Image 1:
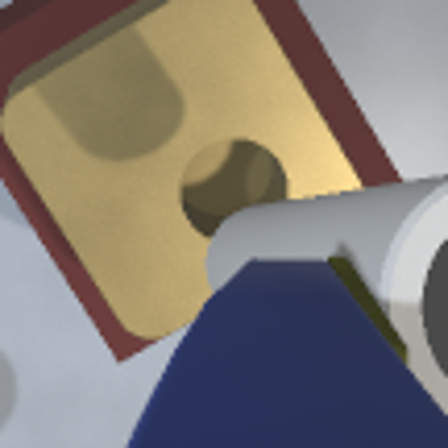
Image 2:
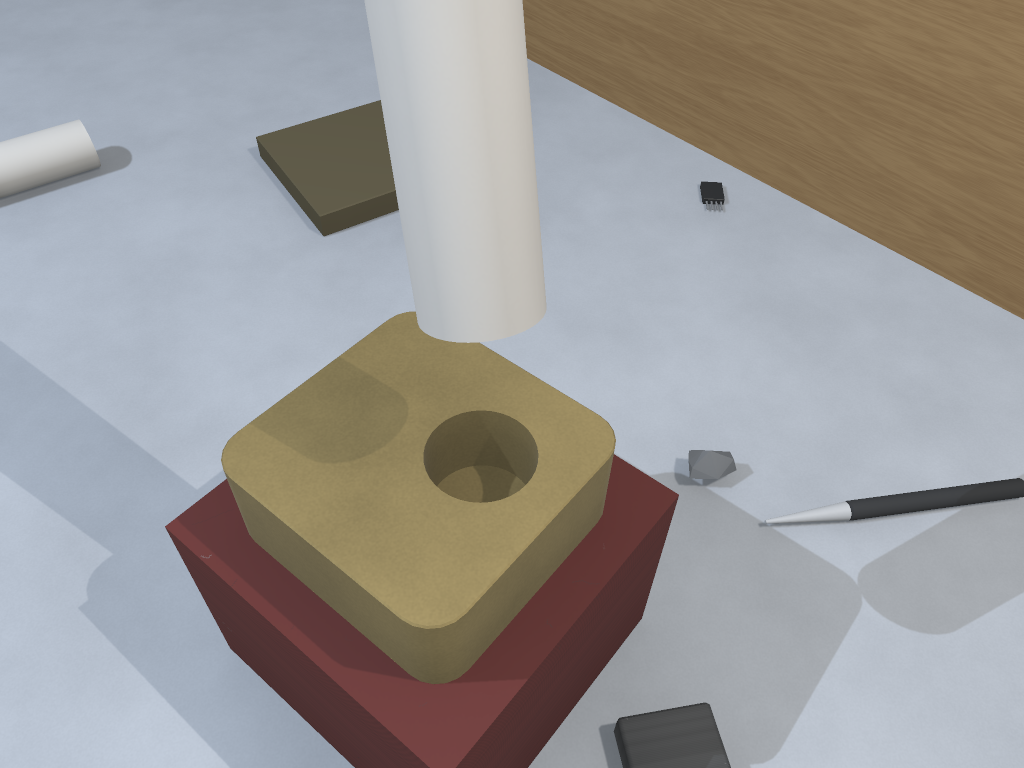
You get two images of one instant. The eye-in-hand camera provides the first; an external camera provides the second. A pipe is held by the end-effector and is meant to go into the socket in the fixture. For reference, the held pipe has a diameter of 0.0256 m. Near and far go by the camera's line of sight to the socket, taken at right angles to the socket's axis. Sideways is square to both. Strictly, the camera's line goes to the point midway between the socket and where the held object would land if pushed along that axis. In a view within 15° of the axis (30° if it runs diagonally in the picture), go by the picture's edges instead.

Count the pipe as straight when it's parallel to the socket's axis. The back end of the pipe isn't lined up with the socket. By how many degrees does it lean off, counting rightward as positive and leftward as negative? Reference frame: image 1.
+8°
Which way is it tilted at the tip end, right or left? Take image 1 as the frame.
left
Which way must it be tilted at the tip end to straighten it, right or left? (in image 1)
right
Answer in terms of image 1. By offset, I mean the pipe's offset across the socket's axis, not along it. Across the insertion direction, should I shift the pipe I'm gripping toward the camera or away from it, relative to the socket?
I should shift it toward the camera.
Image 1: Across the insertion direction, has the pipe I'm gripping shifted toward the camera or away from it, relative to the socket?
It has shifted away from the camera.
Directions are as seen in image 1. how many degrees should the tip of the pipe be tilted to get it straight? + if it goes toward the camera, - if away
+18°
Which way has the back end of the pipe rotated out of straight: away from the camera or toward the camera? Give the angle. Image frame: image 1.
Toward the camera, 18°
